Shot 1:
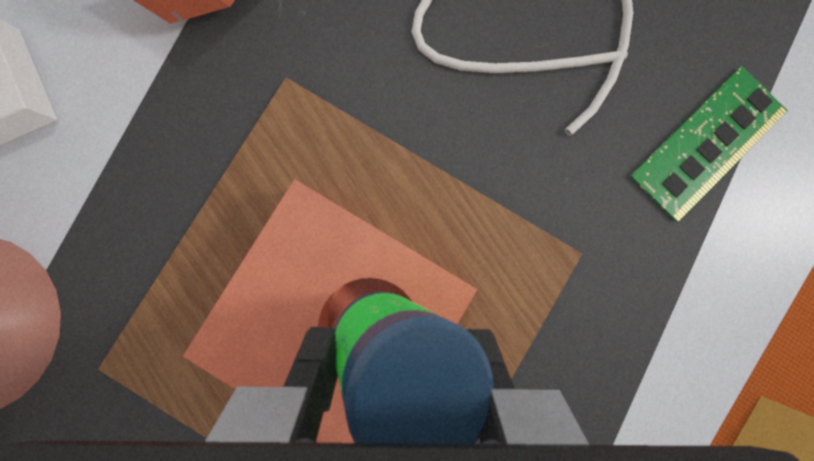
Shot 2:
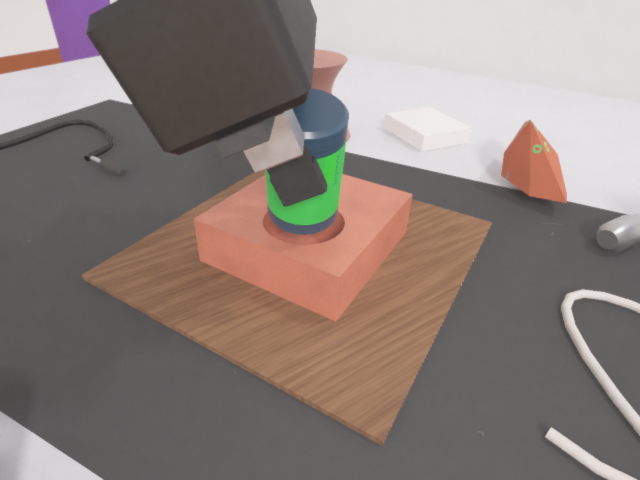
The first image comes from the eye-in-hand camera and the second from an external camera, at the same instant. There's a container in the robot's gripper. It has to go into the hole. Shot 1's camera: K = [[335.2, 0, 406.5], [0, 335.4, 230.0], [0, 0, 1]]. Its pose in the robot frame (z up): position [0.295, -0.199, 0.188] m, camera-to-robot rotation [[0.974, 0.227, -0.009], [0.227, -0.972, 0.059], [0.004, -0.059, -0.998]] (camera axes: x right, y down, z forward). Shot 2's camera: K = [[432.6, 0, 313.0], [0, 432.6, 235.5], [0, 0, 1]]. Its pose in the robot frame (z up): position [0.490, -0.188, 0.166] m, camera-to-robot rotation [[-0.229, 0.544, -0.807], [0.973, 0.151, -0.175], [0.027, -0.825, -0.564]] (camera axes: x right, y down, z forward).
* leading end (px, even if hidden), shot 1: (378, 336)
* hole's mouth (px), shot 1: (369, 329)
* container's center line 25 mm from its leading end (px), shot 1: (391, 352)
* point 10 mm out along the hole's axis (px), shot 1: (366, 335)
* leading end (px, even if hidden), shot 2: (302, 210)
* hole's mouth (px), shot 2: (303, 220)
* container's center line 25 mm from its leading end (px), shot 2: (303, 176)
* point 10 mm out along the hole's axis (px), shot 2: (304, 205)
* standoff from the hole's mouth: 9.7 mm
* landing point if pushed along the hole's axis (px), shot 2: (302, 225)
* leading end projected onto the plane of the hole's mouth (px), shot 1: (380, 331)

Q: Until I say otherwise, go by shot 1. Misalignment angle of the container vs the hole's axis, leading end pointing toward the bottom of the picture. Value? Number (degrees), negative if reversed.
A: 0.9

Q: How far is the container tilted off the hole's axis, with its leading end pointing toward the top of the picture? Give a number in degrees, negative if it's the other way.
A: -0.9

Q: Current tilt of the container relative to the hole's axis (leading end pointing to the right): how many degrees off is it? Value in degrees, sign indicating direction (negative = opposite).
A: -14.8

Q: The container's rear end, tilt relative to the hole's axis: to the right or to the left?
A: right
